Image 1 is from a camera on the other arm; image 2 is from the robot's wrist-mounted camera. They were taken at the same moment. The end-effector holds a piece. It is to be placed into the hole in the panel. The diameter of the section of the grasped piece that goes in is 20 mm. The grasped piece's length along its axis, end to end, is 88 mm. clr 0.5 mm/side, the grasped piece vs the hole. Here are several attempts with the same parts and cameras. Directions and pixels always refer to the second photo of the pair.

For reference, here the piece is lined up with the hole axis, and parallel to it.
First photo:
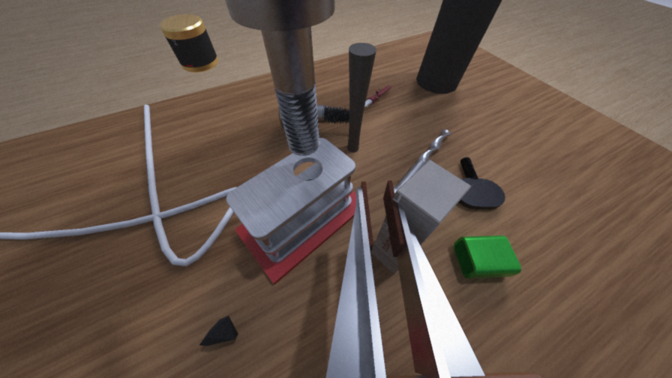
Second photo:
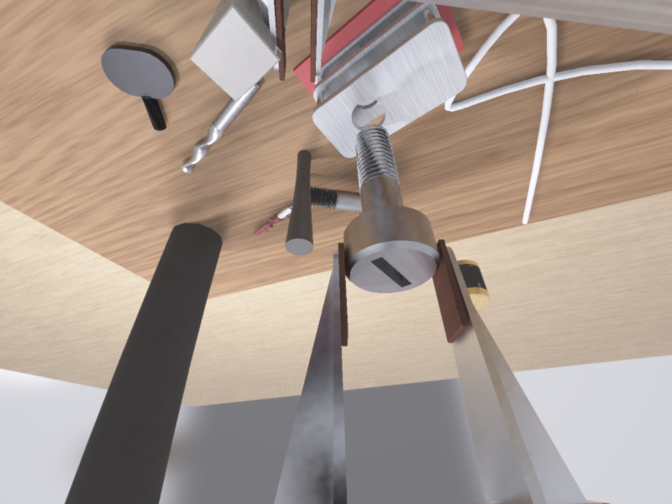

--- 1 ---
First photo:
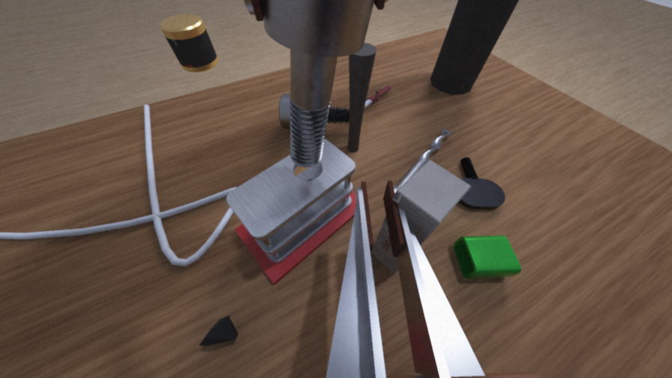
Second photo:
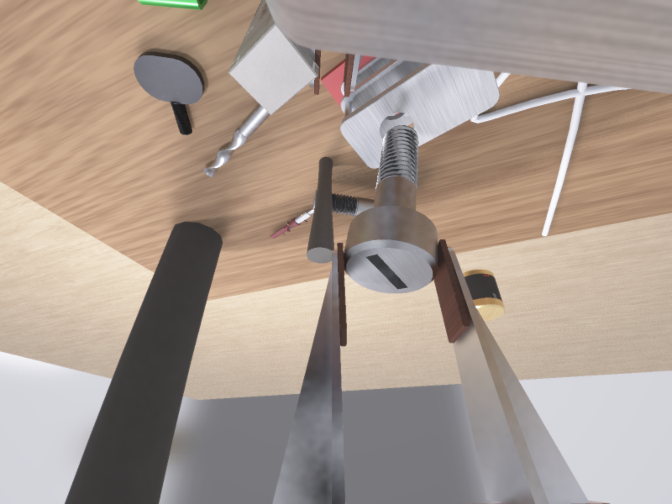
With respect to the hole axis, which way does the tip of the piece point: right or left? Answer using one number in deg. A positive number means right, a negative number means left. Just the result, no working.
9

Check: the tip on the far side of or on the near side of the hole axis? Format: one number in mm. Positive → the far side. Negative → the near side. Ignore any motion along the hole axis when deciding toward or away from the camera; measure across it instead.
-4.5
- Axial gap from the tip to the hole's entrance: 18.0 mm

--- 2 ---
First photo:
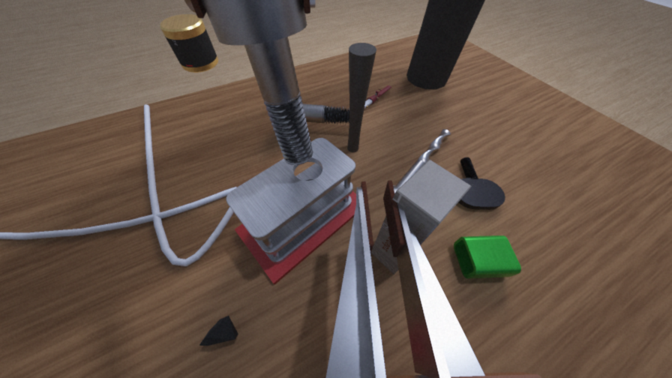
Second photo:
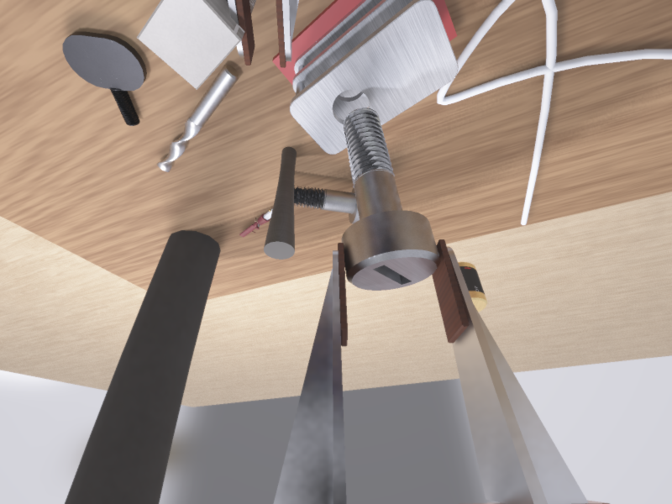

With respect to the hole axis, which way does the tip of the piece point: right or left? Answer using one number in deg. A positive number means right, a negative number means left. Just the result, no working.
-4

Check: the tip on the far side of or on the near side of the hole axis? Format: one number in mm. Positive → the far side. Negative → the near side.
0.8
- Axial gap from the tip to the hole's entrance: 13.8 mm

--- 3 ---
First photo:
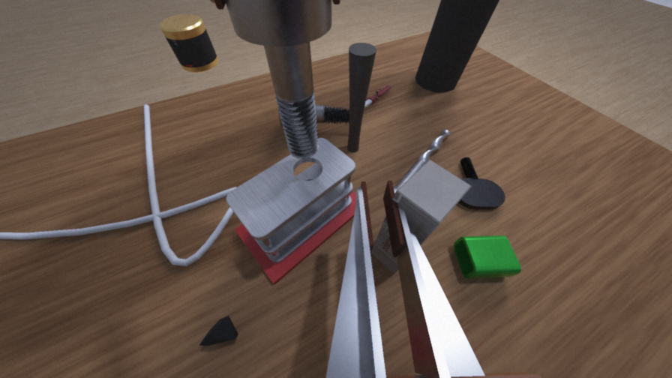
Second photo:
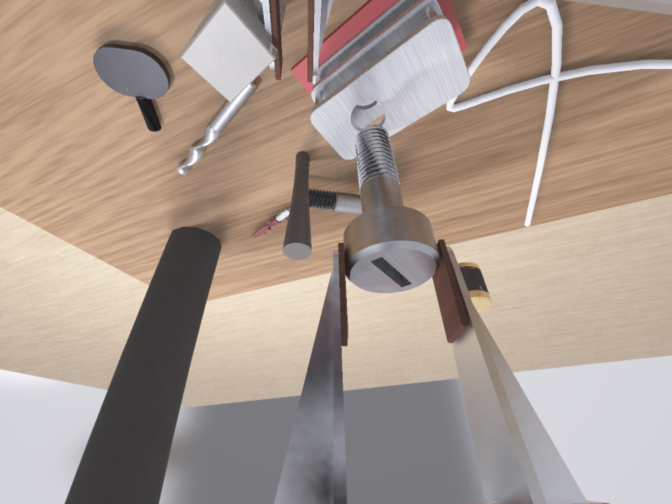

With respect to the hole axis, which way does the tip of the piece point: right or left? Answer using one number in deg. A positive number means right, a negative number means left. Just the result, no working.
0

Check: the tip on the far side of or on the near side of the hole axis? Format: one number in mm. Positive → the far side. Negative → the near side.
3.0
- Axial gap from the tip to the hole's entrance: 17.6 mm

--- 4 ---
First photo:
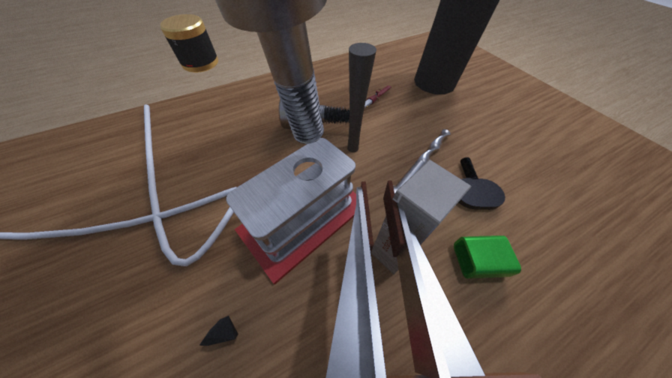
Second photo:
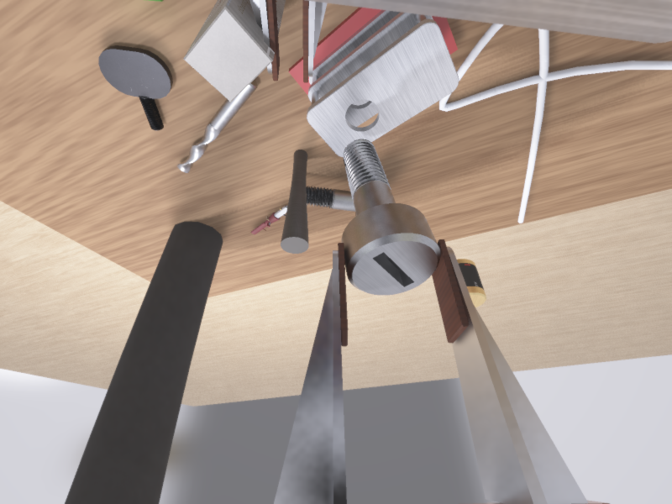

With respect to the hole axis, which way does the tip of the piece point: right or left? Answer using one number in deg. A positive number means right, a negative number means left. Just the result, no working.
-6

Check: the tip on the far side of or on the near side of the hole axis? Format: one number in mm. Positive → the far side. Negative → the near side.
7.1
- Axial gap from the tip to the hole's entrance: 26.5 mm

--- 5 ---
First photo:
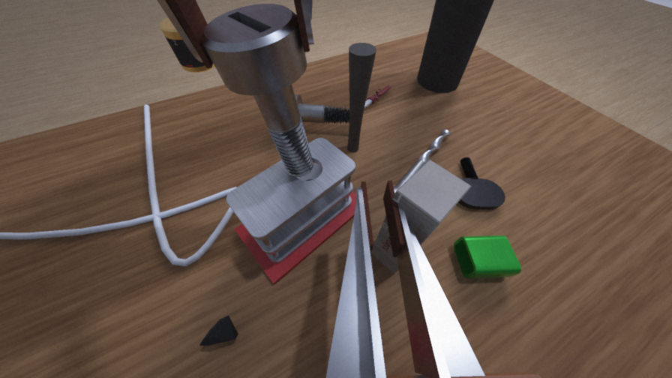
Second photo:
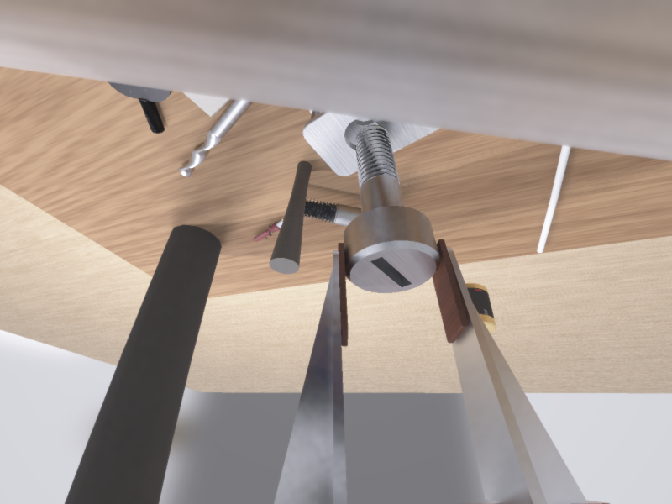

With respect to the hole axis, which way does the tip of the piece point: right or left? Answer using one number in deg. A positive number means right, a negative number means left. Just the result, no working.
-6

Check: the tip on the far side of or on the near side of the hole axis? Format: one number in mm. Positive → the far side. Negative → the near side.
1.9
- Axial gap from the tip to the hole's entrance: 1.1 mm
